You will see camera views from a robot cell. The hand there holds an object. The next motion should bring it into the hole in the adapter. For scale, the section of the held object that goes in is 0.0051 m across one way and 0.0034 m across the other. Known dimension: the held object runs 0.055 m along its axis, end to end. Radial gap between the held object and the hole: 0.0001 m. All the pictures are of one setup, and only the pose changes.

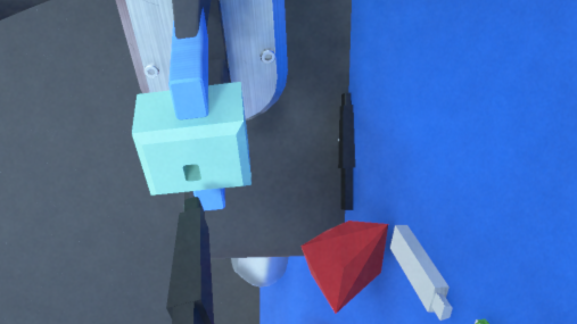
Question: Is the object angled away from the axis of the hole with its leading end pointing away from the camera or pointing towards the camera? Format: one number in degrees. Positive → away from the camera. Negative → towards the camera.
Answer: 15

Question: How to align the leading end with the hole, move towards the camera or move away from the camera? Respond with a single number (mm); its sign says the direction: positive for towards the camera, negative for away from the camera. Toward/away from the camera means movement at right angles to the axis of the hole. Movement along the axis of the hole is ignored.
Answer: 1.3
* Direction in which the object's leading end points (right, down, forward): [0.01, -0.54, 0.84]
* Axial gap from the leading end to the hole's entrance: 9.2 mm

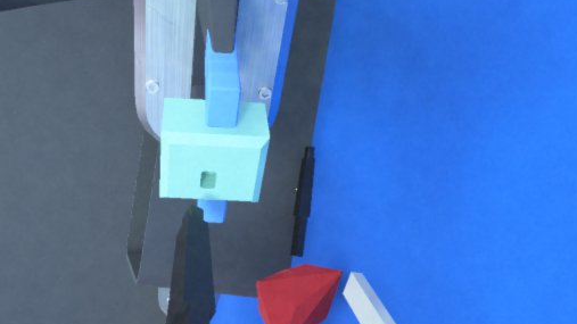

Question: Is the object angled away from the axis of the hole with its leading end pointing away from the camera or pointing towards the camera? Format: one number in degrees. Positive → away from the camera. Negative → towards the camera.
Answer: 13

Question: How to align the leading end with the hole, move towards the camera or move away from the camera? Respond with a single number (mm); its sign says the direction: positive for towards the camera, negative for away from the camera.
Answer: 0.3
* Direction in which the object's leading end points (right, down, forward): [0.00, -0.49, 0.87]
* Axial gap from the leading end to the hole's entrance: 11.6 mm

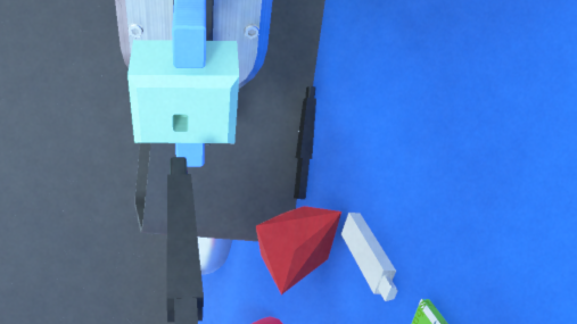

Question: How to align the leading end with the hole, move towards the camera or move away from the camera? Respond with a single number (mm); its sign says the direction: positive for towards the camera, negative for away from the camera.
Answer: -3.2
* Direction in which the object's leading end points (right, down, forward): [-0.06, -0.73, 0.68]
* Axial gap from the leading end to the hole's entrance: 17.5 mm

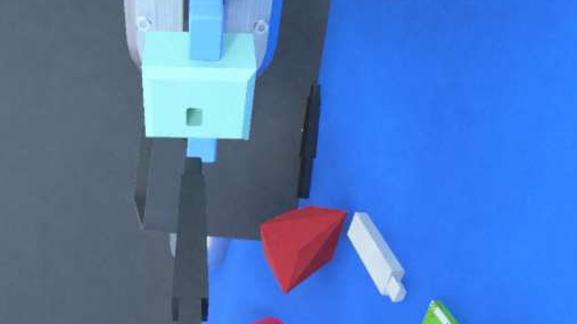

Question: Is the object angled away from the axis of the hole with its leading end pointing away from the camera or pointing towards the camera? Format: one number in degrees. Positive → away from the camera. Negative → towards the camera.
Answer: 0

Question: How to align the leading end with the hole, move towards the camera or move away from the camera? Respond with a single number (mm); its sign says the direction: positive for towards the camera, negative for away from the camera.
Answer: 0.0
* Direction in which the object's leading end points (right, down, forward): [0.01, -0.73, 0.68]
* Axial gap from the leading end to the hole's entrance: 15.8 mm

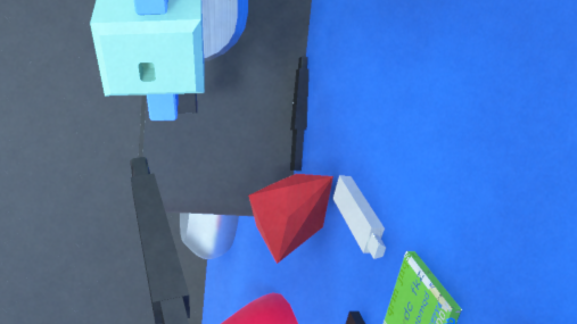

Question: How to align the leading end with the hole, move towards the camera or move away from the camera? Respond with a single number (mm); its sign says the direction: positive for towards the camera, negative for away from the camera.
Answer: 3.8
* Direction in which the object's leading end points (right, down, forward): [-0.23, -0.73, 0.65]
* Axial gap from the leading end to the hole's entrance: 27.7 mm

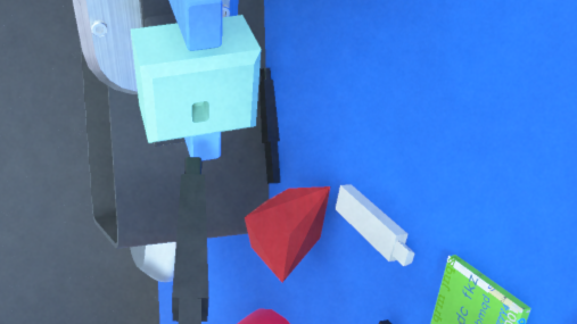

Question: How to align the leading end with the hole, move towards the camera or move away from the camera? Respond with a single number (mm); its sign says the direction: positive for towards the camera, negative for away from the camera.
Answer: 5.7
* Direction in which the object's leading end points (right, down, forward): [0.01, -0.73, 0.68]
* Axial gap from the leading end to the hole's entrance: 8.6 mm

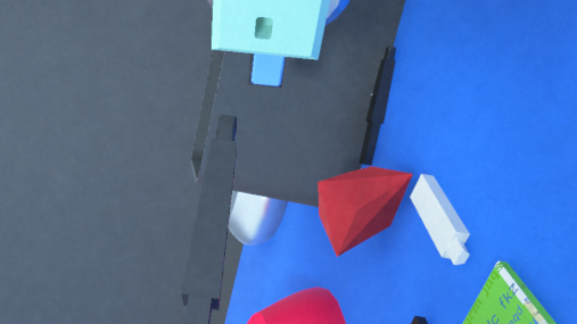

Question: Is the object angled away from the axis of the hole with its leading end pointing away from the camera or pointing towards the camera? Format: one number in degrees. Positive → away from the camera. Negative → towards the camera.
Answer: -17

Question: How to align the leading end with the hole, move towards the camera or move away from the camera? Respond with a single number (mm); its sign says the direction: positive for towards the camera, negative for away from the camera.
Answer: 3.1
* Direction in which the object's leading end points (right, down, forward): [0.15, -0.90, 0.41]
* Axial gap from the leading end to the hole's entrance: 28.8 mm

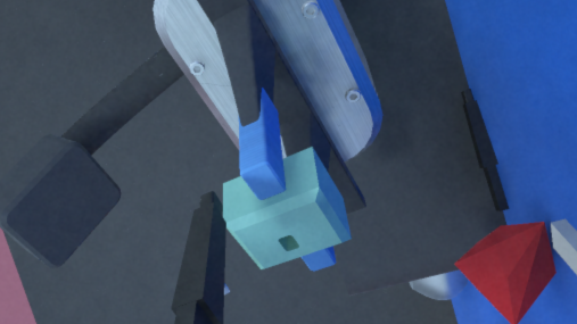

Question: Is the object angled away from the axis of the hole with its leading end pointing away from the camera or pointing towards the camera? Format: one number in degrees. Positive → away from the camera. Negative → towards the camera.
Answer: 11

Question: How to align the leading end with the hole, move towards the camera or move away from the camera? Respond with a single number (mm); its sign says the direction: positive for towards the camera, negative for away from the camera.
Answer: -17.8
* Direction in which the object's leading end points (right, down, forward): [0.09, -0.56, 0.82]
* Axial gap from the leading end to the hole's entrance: 2.4 mm
